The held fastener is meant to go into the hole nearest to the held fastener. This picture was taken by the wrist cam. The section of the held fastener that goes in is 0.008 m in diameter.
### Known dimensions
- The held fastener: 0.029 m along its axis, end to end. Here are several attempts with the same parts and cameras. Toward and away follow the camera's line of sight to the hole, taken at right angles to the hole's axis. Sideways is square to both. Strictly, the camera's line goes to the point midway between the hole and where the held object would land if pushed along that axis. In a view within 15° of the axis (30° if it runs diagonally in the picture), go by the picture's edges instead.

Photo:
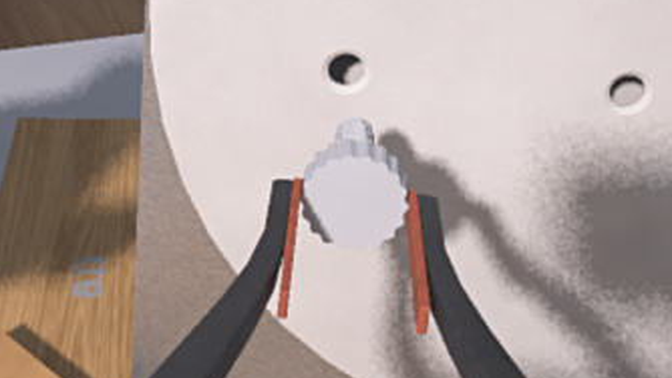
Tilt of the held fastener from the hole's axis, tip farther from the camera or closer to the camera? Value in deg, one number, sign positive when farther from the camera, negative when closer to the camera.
5
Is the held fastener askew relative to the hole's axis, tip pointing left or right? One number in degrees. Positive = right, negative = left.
4
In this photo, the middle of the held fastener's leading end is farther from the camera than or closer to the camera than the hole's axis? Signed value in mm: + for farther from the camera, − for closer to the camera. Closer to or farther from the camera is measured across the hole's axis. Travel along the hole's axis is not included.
-0.3
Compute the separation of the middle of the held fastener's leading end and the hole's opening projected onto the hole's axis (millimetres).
28.4 mm

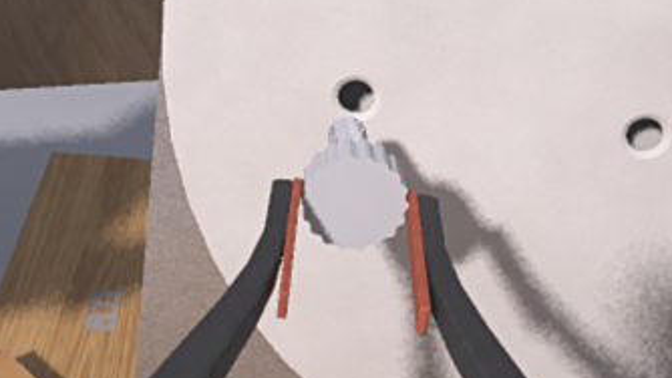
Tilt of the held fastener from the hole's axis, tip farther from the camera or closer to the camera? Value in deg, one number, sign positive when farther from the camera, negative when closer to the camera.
0
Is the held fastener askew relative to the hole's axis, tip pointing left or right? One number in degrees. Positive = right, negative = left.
-4
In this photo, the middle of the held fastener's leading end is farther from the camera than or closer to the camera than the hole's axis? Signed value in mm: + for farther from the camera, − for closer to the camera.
-3.7
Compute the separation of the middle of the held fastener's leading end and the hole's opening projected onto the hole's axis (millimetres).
25.4 mm

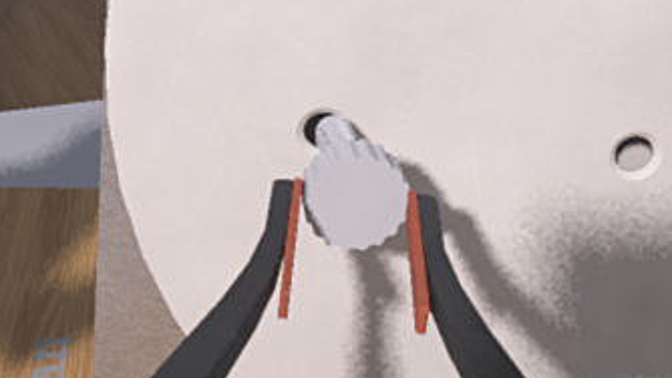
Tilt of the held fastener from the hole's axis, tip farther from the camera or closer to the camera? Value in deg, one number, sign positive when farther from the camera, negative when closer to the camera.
-1
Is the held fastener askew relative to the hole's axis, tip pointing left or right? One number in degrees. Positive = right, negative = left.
-5
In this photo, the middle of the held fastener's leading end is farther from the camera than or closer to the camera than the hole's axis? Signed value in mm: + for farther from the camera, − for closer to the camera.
-2.4
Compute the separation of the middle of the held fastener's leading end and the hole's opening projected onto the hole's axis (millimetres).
4.9 mm

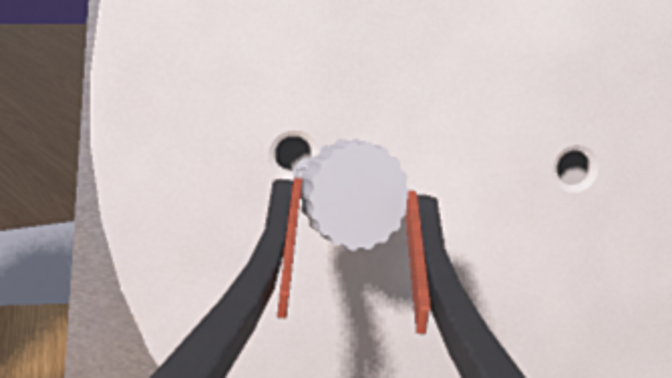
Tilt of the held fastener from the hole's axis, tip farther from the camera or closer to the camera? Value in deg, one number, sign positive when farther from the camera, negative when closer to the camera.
6
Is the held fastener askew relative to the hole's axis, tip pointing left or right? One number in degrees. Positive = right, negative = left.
-14
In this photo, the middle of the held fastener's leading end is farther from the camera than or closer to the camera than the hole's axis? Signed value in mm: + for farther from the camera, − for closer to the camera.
-1.2
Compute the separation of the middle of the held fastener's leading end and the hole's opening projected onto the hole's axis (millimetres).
21.2 mm

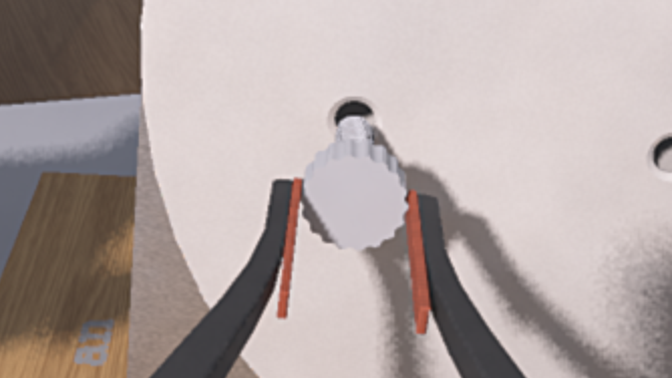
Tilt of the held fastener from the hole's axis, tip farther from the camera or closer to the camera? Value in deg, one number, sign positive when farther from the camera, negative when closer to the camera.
0
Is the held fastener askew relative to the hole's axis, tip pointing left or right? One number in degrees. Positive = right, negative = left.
0
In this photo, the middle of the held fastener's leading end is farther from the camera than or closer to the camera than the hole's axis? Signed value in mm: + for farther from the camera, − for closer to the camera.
0.0
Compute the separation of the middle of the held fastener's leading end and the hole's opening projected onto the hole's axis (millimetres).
5.5 mm

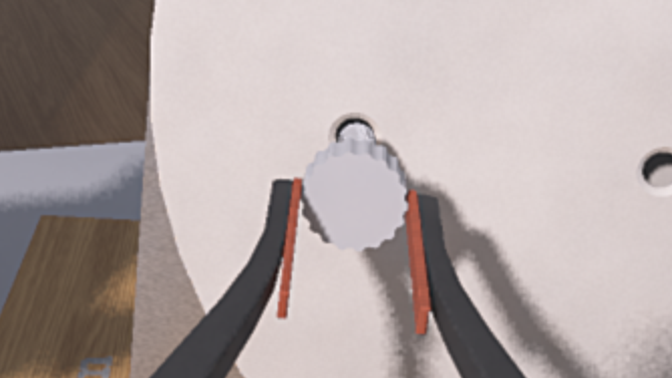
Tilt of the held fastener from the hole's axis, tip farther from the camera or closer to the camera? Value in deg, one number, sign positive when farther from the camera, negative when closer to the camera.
0
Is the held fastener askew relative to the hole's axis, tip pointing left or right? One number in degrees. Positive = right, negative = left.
2
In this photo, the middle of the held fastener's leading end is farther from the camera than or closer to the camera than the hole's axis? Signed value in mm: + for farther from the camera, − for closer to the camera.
-4.0
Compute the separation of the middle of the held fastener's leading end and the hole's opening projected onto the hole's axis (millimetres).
11.7 mm

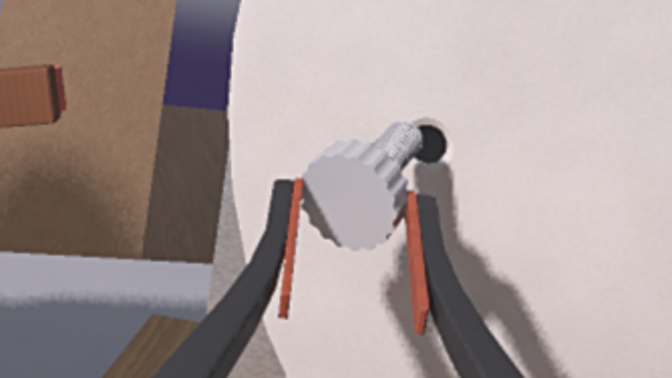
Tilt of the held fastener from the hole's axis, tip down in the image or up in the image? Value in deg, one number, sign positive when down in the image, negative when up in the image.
-16
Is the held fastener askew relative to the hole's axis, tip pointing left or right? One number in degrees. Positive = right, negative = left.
14
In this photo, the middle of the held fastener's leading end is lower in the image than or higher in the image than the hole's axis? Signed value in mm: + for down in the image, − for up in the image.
-3.2
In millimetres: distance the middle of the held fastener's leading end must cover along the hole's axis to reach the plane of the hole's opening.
Hard to tell when looking along the axis: about 0 to 22 mm. A look from the side would help.
